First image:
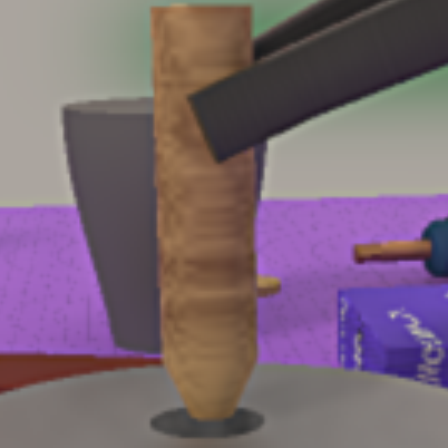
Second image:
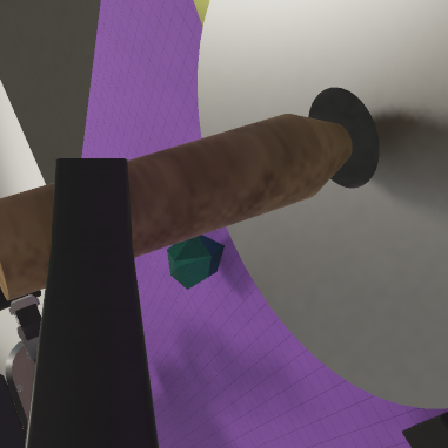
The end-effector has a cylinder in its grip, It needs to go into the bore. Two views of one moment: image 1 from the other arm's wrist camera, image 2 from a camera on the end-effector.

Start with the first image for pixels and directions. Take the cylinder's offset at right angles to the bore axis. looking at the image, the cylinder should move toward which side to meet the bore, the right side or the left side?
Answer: the left side
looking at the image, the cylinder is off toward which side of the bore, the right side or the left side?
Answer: the right side
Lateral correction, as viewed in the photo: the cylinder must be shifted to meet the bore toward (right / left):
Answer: Left
